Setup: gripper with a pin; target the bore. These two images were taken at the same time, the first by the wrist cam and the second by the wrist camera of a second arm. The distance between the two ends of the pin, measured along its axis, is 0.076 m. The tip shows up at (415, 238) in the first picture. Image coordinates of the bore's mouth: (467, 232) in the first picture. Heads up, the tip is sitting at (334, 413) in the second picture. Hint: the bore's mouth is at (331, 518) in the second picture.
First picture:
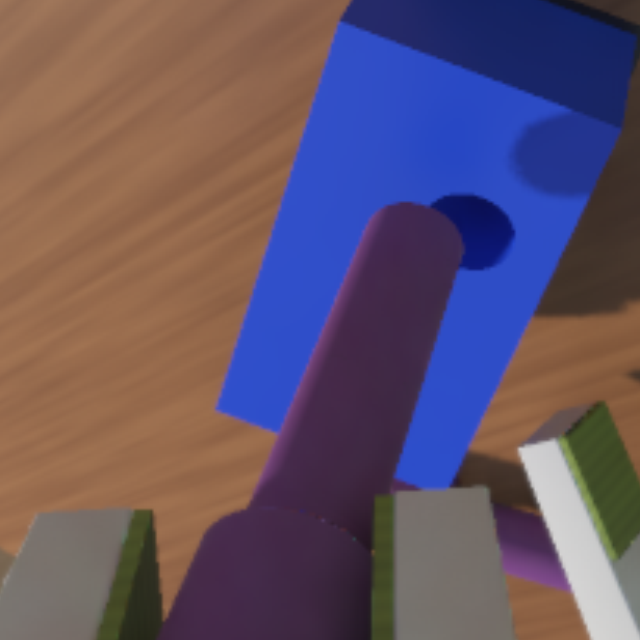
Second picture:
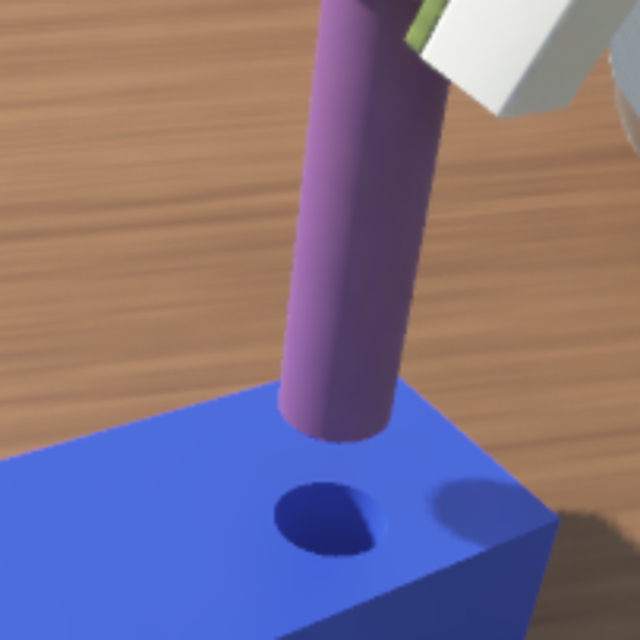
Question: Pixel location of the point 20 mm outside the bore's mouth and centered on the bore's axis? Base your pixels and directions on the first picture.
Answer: (439, 326)
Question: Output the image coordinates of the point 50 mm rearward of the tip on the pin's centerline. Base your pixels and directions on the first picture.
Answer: (305, 539)
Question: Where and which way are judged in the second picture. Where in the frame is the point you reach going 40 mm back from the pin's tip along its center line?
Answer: (378, 102)
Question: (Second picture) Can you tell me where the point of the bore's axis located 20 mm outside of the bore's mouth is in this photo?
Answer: (351, 385)
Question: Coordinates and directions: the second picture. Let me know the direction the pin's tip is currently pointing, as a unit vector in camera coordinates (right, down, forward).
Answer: [-0.19, 0.75, 0.63]
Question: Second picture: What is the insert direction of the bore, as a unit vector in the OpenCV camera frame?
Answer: [-0.19, 0.75, 0.63]
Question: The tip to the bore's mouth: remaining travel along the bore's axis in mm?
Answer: 10.0 mm
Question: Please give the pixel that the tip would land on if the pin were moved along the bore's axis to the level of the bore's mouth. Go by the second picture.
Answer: (325, 477)
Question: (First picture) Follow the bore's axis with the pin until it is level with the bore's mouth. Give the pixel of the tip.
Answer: (431, 195)
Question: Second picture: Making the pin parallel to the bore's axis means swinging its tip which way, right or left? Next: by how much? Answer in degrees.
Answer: 0°
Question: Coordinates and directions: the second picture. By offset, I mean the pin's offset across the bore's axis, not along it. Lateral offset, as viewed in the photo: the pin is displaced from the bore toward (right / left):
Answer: Left
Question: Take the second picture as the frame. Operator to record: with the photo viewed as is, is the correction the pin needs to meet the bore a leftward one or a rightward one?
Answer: Rightward
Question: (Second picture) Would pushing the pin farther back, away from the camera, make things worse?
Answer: Yes
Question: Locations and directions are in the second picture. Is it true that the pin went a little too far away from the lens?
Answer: Yes
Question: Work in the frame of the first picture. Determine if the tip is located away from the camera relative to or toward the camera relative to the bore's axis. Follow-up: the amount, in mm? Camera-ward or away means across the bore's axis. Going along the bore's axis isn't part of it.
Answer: toward, 4.4 mm
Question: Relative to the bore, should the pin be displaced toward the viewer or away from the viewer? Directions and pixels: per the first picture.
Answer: Away from the viewer
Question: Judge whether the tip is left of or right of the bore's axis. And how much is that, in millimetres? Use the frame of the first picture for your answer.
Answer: left, 6.8 mm
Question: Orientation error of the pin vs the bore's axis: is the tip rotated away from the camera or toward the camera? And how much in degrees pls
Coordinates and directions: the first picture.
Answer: 0°
